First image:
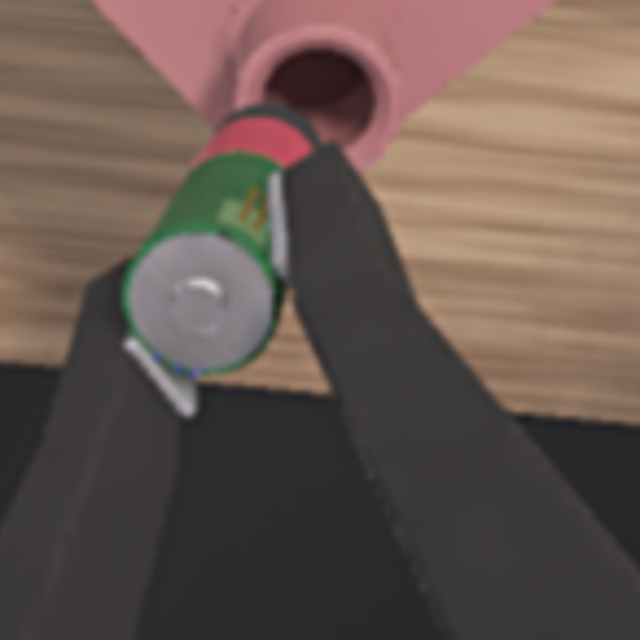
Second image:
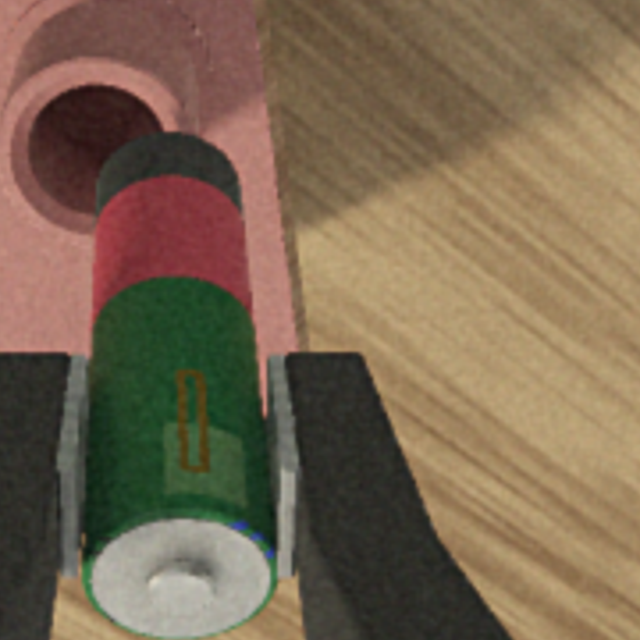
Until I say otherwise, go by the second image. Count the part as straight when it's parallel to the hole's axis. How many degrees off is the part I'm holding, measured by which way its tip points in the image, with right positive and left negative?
-2°

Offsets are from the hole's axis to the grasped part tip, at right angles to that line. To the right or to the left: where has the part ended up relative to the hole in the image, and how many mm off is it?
To the right, 7.4 mm

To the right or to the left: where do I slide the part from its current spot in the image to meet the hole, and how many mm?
To the left, 7.4 mm

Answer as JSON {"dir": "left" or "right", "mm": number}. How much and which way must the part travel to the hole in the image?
{"dir": "left", "mm": 7.4}

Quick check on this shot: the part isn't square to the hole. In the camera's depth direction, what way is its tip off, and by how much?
Toward the camera, 11°
